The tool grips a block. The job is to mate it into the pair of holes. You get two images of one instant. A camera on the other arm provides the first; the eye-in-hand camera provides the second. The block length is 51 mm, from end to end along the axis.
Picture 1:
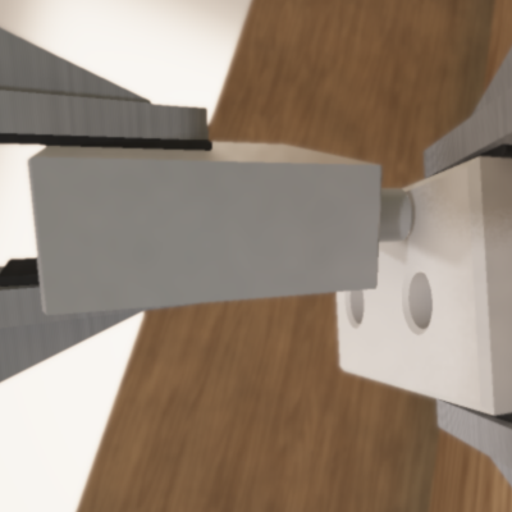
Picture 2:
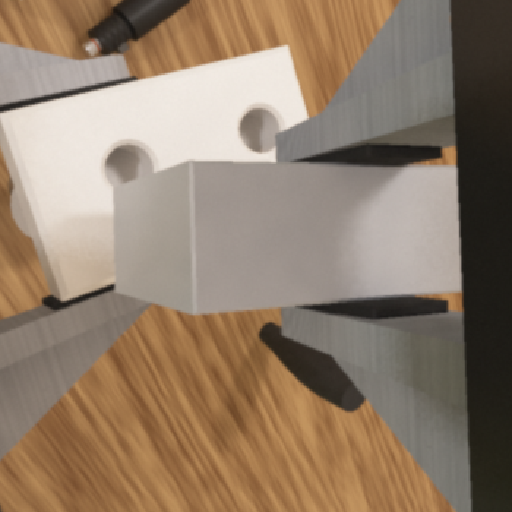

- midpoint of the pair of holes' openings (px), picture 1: (381, 301)
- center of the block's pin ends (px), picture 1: (368, 202)
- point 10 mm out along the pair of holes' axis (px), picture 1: (329, 304)
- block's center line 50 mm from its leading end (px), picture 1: (56, 205)
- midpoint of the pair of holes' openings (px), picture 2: (199, 148)
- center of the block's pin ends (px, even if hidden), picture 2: (232, 235)
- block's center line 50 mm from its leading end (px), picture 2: (374, 231)
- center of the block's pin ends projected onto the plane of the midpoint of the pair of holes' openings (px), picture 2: (230, 235)
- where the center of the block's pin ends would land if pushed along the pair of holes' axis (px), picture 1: (374, 202)

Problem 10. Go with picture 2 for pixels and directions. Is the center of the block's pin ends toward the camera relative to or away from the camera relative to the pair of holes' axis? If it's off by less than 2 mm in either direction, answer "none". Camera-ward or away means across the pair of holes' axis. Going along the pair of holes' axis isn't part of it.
away

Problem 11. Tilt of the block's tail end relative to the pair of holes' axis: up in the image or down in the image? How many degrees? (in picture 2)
up, 1.5°

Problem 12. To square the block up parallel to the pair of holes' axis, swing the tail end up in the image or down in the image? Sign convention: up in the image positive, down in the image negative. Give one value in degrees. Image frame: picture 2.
-1.5

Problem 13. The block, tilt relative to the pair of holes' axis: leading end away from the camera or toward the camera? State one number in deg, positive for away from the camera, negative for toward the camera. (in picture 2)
0.4

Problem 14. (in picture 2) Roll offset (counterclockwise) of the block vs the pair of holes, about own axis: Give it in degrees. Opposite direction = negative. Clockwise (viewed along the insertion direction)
-16.9

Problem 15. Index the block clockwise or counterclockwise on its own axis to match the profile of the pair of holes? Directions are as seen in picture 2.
counterclockwise
